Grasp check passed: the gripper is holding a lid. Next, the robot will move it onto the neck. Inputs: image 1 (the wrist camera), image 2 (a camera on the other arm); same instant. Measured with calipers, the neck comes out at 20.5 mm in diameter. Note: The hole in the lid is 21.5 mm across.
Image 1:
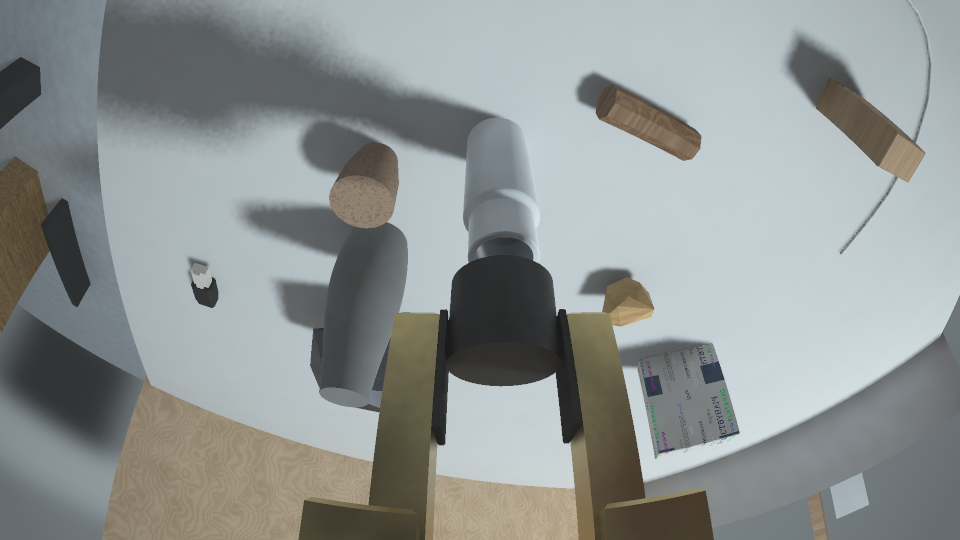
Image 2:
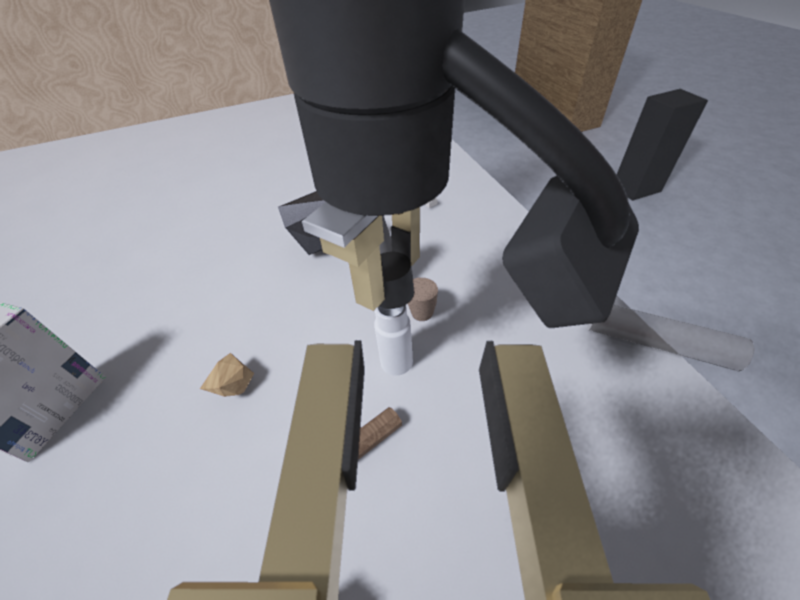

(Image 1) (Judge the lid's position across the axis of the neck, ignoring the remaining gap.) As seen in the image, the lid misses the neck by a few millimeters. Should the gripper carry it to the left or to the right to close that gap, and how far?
To the right, 1 mm
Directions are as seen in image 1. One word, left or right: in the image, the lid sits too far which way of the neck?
left
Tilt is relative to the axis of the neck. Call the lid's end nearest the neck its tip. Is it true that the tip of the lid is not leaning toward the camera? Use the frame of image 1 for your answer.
No
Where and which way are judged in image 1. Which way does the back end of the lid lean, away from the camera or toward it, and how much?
Away from the camera, 4 degrees.
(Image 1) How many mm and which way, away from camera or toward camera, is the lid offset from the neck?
3 mm toward the camera.
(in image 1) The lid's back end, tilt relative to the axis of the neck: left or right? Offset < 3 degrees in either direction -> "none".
none
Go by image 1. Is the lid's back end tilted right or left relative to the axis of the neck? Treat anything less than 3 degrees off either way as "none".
none
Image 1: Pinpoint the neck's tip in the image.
(503, 258)
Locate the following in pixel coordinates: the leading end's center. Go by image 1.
(502, 286)
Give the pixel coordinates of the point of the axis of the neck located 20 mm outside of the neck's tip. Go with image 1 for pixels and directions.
(506, 317)
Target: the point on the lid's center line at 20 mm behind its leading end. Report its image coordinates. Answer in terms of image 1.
(503, 357)
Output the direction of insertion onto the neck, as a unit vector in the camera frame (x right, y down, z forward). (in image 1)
[0.00, -0.75, 0.66]
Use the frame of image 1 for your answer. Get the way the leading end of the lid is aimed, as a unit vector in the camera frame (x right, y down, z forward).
[0.02, -0.80, 0.60]
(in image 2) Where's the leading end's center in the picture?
(393, 293)
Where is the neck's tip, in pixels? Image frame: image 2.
(390, 306)
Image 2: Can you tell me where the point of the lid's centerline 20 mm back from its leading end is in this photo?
(389, 269)
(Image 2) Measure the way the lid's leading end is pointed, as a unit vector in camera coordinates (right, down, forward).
[0.11, 0.70, 0.70]
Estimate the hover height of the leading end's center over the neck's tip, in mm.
12 mm
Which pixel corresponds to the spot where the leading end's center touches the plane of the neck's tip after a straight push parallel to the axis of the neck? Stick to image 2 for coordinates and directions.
(394, 306)
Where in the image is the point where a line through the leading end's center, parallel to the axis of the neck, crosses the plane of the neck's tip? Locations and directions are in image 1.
(500, 252)
